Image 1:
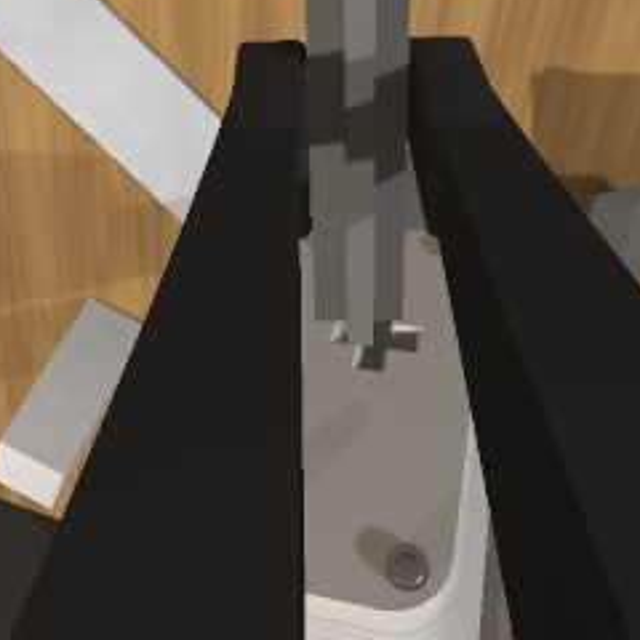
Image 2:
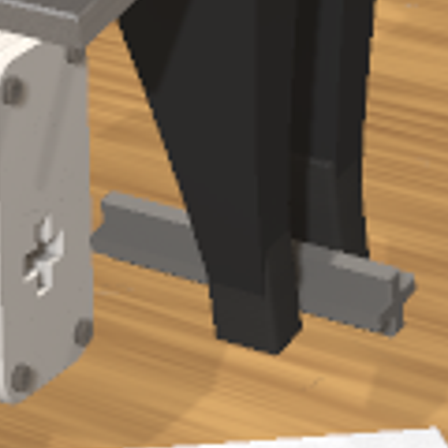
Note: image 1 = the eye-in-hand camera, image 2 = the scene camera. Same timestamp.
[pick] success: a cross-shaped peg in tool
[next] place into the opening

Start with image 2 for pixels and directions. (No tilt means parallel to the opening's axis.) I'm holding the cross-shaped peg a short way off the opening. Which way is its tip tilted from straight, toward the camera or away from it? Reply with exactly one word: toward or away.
away
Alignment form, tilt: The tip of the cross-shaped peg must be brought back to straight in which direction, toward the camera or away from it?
The tip must be brought back 3.8° toward the camera.
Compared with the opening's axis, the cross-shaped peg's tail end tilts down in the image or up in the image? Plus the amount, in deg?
Down, 5.5 degrees
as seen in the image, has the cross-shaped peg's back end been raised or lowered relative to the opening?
it's been lowered.
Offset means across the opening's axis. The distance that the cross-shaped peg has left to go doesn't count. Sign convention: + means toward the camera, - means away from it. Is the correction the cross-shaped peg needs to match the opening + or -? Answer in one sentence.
The correction is -.
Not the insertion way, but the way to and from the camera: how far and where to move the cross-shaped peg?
3.6 mm farther from the camera
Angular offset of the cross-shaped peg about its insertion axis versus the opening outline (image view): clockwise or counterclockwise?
counterclockwise
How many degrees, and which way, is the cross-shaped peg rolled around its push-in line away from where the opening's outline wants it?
15.7° counterclockwise.
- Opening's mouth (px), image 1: (376, 334)
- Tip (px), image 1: (357, 314)
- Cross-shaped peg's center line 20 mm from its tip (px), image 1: (357, 190)
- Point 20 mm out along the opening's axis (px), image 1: (360, 227)
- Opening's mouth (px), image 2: (43, 256)
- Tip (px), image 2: (108, 223)
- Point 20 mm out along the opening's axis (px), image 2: (155, 275)
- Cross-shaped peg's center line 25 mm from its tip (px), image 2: (244, 261)
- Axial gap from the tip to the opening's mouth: 0.0121 m
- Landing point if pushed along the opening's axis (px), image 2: (41, 212)
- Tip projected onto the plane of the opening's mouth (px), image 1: (367, 378)
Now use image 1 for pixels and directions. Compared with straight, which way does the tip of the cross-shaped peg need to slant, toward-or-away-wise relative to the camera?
Away from the camera
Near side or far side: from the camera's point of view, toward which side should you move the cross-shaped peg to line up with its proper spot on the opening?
Far side
